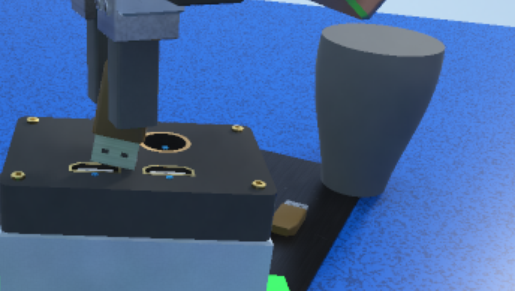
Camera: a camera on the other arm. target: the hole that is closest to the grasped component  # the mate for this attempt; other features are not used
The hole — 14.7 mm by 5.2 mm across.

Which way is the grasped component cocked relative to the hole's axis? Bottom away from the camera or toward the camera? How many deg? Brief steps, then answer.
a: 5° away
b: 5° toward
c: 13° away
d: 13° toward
Bottom at [113, 165]
10 mm back along its center line: [119, 134]
If it were straight, that would be at [114, 135]
The difference has a component of 2.7 px away from the camera
At about 1.23 px/mm, that's 2.7 / 1.23 = 2.2 mm
Its back end leans asin(2.2 / 10) = 13° that way, so its bottom points toward the camera
Answer: d
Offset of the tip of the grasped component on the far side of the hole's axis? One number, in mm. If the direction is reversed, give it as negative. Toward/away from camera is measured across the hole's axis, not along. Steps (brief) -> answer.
Bottom at [113, 165], hole at [95, 167]
Gap along the axis ≈ 1.4 mm
Pushed straight in, it lands at [112, 169]
Its miss has a component of 0.6 px toward the camera
Scale that way ≈ 1.33 px/mm
Offset = 0.6 / 1.33 = 0.5 mm
Answer: -0.5
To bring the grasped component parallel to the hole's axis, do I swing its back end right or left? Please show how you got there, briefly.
Bottom at [113, 165]
10 mm back along its center line: [119, 134]
If it were straight, that would be at [114, 135]
The difference has a component of 4.7 px right
At about 3.22 px/mm, that's 4.7 / 3.22 = 1.5 mm
Its back end leans asin(1.5 / 10) = 9° that way, so its bottom points left
Answer: left
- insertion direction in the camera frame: [-0.05, 0.88, 0.46]
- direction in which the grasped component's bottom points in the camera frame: [-0.19, 0.95, 0.25]
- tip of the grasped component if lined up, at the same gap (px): [95, 163]
